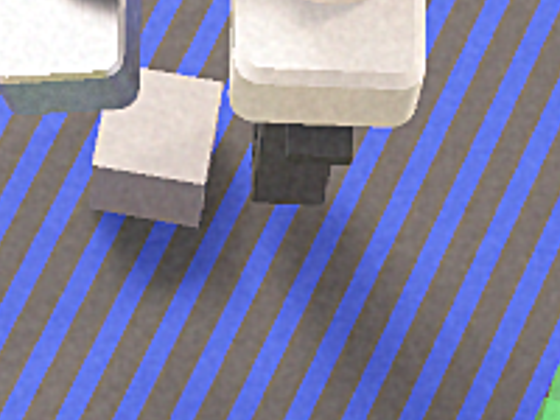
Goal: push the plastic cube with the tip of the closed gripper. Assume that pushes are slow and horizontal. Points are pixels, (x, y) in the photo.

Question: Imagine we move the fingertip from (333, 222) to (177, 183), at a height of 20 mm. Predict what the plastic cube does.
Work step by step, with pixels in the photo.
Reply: In the photo, it goes mostly left.
The center of mass is at (155, 146). Projected to the push's height, it's at (156, 141).
The push's line passes below the center of mass.
Pushing left, below the center of mass, turns it clockwise.
Answer: It slides, and turns clockwise by about 15° (seen from above).
